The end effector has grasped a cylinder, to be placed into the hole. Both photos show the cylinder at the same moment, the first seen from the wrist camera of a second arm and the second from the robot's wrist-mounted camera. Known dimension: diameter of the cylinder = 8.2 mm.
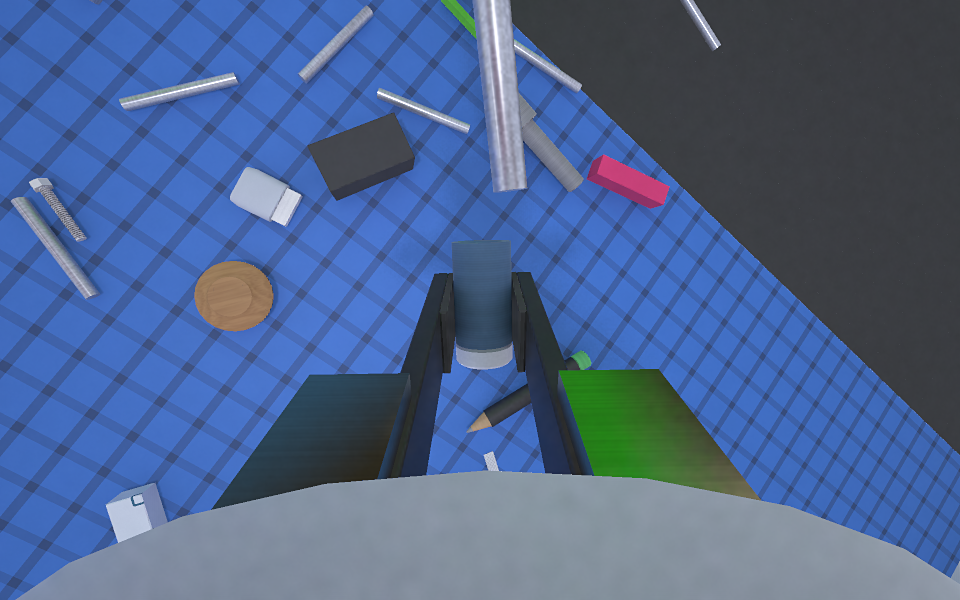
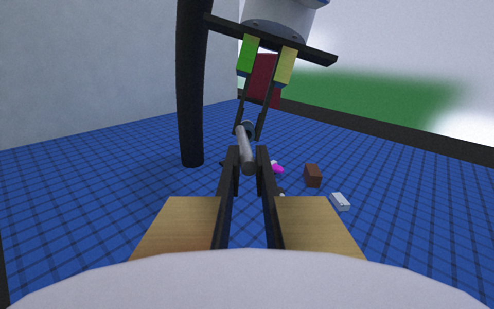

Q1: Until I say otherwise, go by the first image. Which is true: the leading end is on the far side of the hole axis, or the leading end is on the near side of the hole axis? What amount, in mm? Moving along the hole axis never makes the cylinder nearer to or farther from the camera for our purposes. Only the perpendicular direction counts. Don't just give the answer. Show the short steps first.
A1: The first image: leading end at (510, 190), hole at (481, 241)
The second image: leading end at (240, 129), hole at (246, 135)
Let g be the gap along the axis, d the offset away from the first image's camera, and s the offset to the right in the first image
s ≈ 7.6 mm
In the first image it looks 12.0 mm out along the axis: 1.0 g + 0.05 d = 12.0
In the second image it looks -4.5 mm out along the axis: 0.27 g + 0.92 d - 0.28 s = -4.5
Solving: g = 12.3 mm, d = -6.2 mm
Answer: near side, 6.2 mm
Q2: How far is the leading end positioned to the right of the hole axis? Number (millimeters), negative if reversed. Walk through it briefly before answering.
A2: Leading end at (510, 190), hole at (481, 241)
Gap along the axis ≈ 12.3 mm
Pushed straight in, it lands at (510, 242)
Its miss has a component of 29.7 px right
Scale that way ≈ 3.91 px/mm
Offset = 29.7 / 3.91 = 7.6 mm
Answer: 7.6
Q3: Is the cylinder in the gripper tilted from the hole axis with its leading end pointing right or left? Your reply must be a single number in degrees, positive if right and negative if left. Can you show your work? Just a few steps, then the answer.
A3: Leading end at (510, 190)
30 mm back along its center line: (496, 53)
If it were straight, that would be at (508, 53)
The difference has a component of 12.0 px left
At about 4.43 px/mm, that's 12.0 / 4.43 = 2.7 mm
Its rear end leans asin(2.7 / 30) = 5° that way, so its leading end points right
Answer: 5
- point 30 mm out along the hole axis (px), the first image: (477, 119)
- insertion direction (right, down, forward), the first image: [0.03, 0.98, 0.20]
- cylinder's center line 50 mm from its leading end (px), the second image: (244, 150)
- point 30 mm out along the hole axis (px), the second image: (246, 145)
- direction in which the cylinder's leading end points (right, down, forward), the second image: [-0.10, -0.36, 0.93]
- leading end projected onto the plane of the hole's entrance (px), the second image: (240, 126)
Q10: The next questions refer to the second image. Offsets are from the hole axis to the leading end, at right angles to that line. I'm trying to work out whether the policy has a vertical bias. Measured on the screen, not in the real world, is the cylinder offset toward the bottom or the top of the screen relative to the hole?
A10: Top
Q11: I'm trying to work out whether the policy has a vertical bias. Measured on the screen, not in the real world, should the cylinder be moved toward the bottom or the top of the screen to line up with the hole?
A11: Bottom
